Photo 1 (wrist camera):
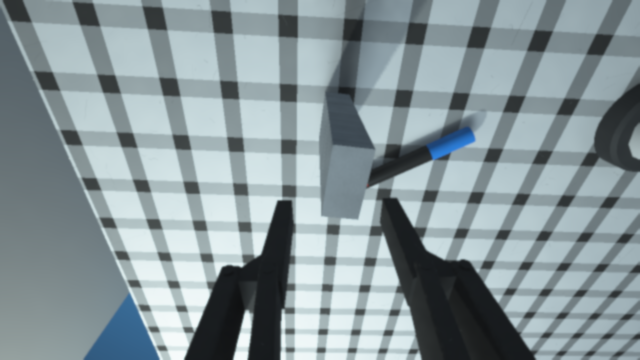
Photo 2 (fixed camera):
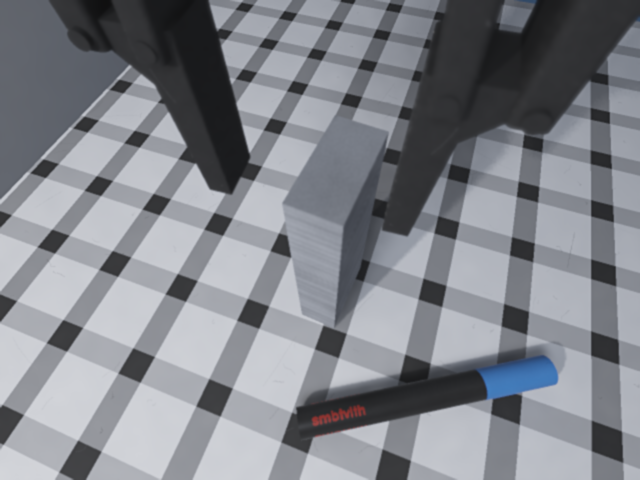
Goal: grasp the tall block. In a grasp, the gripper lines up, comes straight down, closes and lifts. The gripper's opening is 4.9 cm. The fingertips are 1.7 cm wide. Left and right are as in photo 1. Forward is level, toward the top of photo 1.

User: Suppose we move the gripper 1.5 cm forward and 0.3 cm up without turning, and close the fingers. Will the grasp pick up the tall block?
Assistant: No
